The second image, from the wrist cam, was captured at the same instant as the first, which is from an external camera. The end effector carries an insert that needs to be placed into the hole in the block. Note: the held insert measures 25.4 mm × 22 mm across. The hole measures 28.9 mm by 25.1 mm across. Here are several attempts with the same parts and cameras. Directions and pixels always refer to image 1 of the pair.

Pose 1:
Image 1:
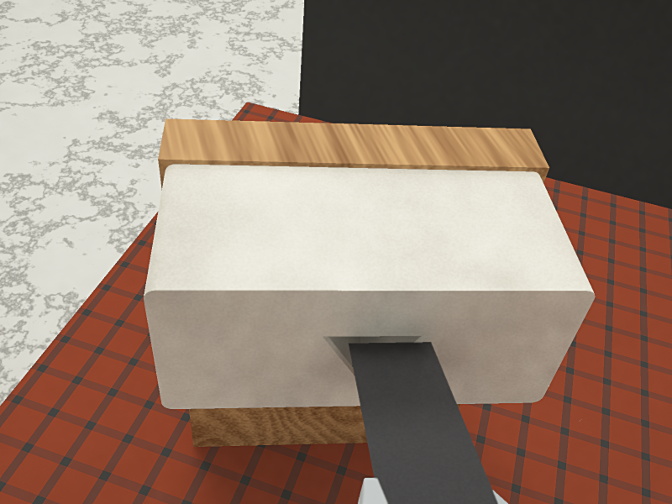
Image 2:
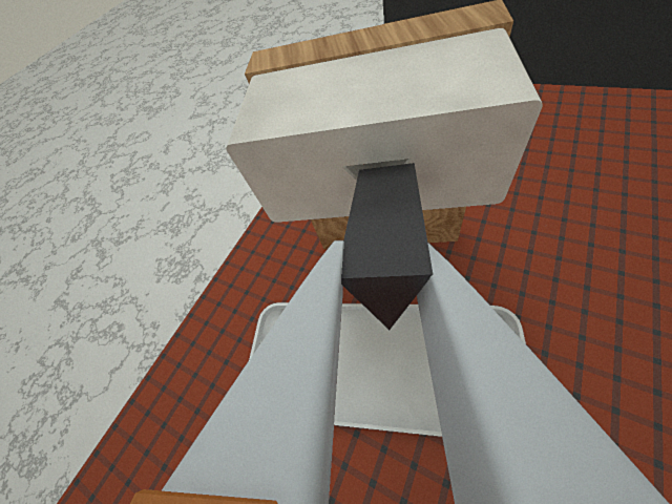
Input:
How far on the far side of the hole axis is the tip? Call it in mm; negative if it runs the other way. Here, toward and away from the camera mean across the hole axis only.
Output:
1.3

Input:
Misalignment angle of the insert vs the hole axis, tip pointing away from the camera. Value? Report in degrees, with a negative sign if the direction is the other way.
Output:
22
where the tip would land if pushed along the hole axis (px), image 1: (387, 355)

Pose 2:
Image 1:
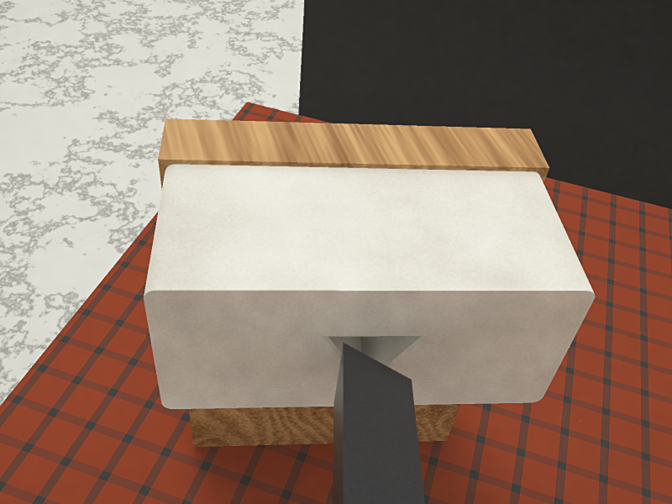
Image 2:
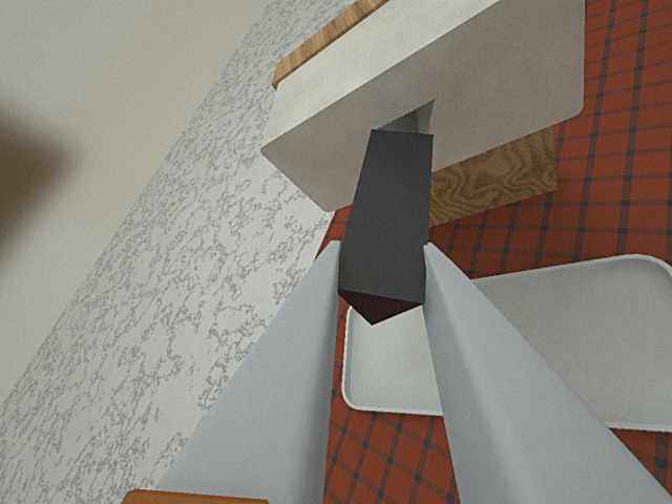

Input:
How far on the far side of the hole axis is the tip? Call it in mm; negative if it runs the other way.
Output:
-2.7

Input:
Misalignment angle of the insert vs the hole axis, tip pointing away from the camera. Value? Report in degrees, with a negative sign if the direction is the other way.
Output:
9
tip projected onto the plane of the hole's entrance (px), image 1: (359, 351)

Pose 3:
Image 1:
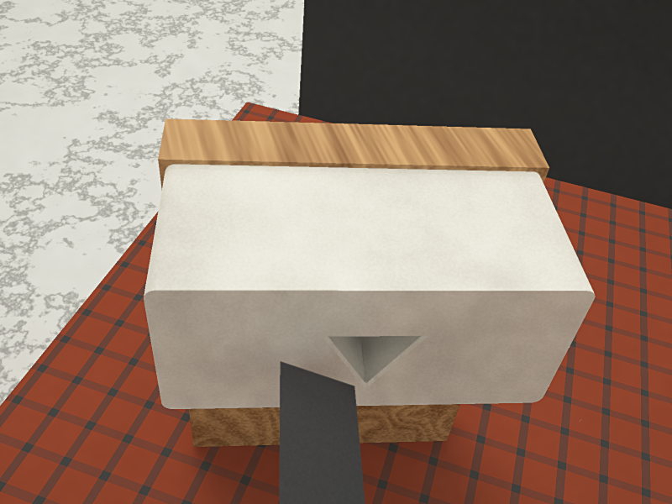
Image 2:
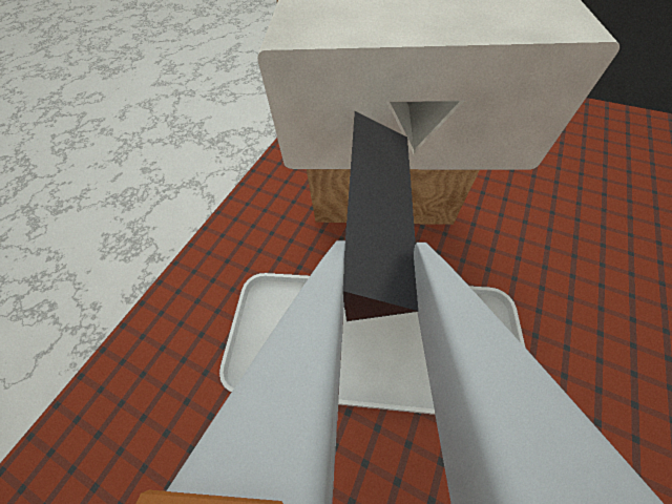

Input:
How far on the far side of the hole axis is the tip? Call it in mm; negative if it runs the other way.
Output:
-3.1

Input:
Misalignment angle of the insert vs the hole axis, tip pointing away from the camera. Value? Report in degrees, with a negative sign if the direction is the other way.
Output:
0
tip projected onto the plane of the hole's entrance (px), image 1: (303, 355)

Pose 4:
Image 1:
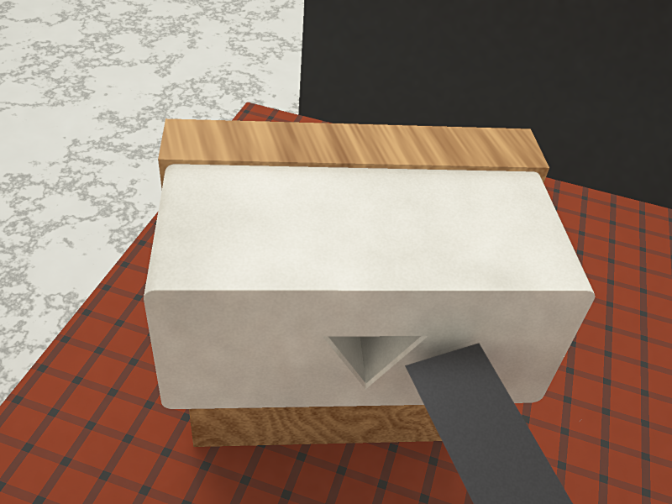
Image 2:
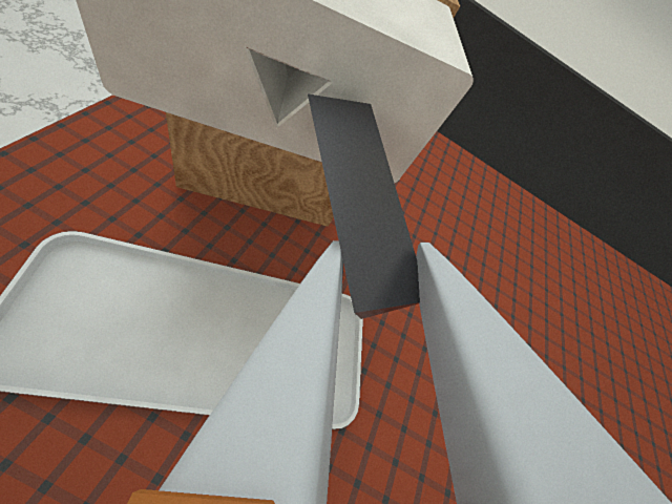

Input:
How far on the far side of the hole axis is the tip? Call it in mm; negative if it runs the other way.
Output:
4.9

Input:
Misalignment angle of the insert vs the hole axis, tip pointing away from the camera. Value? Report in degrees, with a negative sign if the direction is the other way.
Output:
-12
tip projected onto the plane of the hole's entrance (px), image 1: (434, 354)
